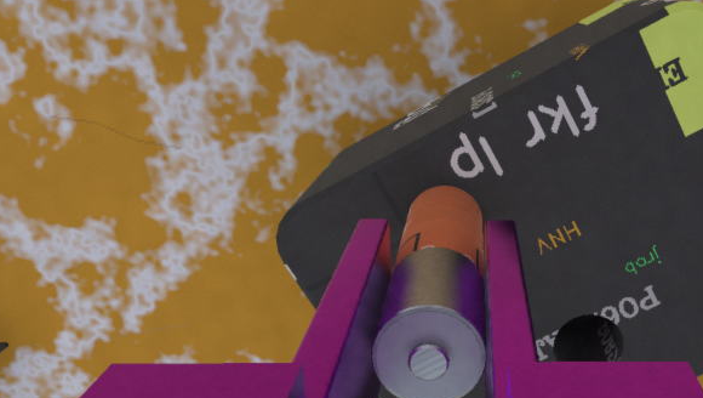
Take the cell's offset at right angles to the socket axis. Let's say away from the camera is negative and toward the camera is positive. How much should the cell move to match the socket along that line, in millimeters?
-32.2 mm

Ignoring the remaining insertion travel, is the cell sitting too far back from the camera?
No.

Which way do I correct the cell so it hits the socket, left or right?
right
